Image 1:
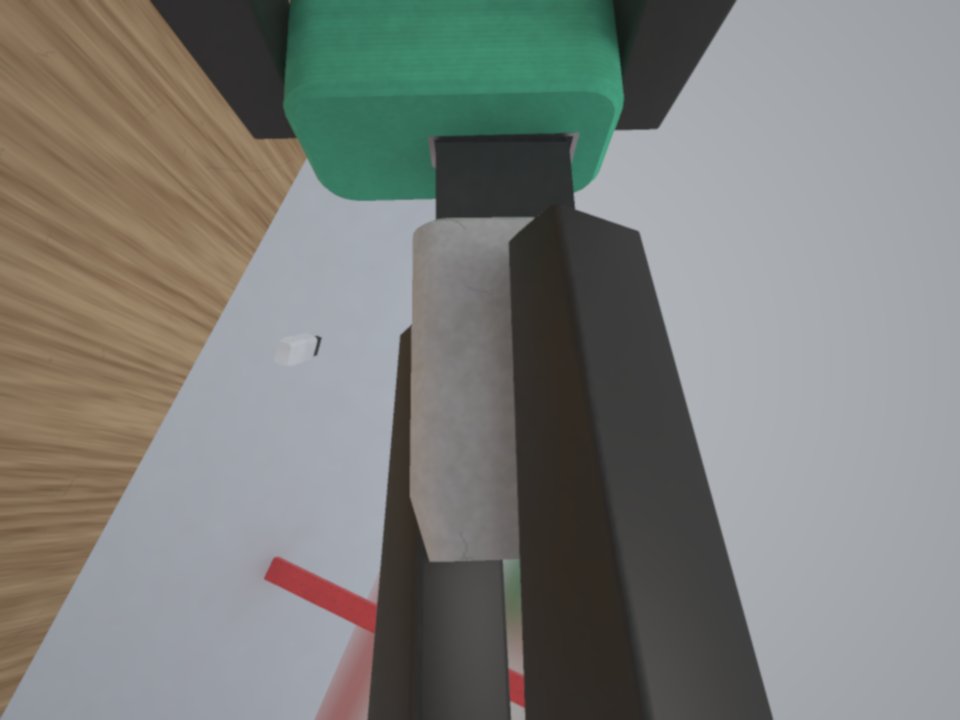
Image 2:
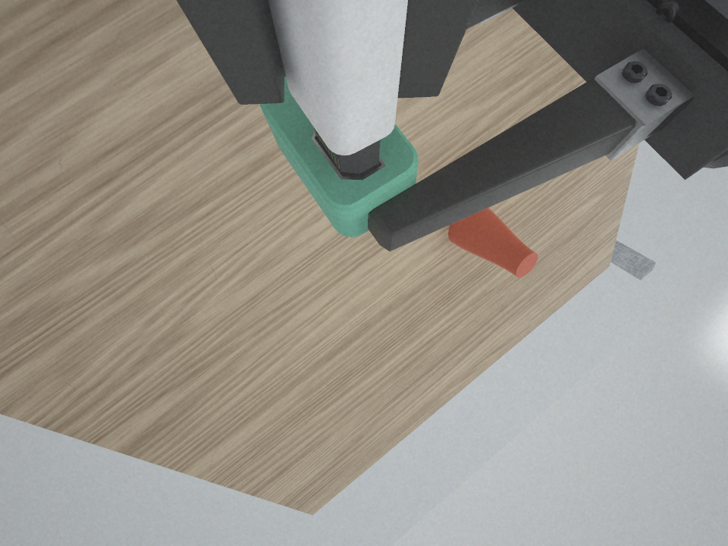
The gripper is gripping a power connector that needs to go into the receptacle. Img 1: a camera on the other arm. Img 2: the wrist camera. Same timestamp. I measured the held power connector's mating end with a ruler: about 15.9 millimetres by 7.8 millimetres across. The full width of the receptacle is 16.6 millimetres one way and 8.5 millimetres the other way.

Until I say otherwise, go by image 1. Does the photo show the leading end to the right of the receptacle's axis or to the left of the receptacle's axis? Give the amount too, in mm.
0.2 mm left

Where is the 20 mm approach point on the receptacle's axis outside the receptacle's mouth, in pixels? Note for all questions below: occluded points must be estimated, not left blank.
x=509, y=309

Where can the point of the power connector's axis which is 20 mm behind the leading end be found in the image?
x=507, y=308

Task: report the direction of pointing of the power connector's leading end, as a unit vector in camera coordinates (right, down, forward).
[-0.03, -0.95, 0.31]

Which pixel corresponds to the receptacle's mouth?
x=502, y=158

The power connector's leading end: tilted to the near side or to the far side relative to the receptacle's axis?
far side

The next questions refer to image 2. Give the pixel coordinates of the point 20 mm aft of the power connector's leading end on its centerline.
x=338, y=74

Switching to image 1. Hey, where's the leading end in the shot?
x=500, y=162

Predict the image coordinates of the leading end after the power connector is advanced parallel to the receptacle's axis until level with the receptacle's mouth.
x=500, y=159

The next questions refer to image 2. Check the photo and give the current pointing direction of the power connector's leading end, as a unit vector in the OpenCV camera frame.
[-0.01, 0.31, 0.95]

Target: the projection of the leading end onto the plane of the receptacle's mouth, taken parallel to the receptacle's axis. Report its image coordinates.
x=344, y=146

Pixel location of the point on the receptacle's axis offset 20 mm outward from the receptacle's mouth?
x=332, y=81

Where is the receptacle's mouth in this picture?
x=344, y=147

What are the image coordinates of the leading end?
x=343, y=145
